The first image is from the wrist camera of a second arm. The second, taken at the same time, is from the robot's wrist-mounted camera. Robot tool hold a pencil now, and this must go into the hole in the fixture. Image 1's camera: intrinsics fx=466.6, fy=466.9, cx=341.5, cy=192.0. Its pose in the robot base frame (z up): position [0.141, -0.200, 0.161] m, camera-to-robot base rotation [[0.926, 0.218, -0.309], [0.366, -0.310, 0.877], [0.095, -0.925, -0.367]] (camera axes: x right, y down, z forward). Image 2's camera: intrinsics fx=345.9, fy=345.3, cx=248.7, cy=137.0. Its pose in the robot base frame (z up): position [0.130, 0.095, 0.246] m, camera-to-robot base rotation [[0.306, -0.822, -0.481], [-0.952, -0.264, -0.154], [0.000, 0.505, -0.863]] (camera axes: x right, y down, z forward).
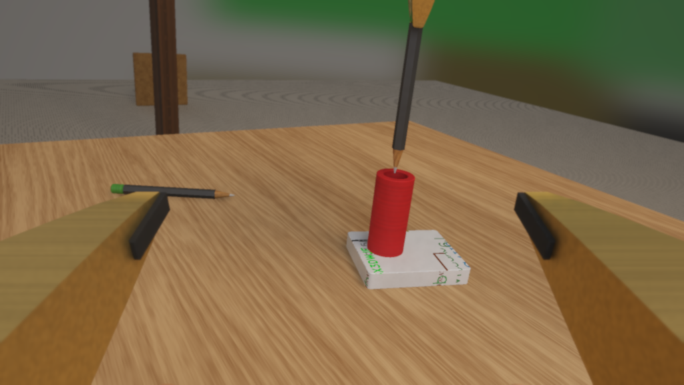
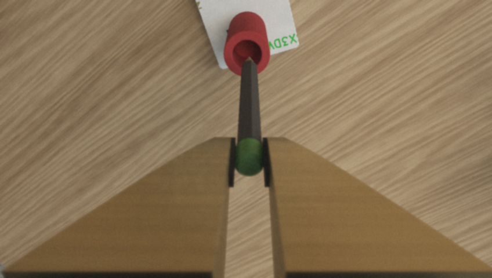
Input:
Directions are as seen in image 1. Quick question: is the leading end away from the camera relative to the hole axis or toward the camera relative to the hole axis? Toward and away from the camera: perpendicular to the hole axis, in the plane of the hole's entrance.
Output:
toward
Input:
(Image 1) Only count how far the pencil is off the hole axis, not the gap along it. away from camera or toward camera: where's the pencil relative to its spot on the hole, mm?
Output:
toward camera, 1.3 mm
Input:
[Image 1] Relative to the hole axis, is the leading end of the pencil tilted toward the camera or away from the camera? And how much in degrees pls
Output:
0 degrees
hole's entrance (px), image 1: (395, 174)
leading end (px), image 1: (394, 172)
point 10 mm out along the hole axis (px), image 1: (398, 159)
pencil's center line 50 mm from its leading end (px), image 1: (406, 94)
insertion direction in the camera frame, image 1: [-0.10, 0.93, 0.37]
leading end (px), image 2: (249, 57)
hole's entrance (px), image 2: (246, 54)
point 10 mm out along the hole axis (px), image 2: (246, 60)
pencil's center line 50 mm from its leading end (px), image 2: (249, 95)
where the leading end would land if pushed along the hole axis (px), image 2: (249, 56)
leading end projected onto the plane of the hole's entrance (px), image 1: (394, 175)
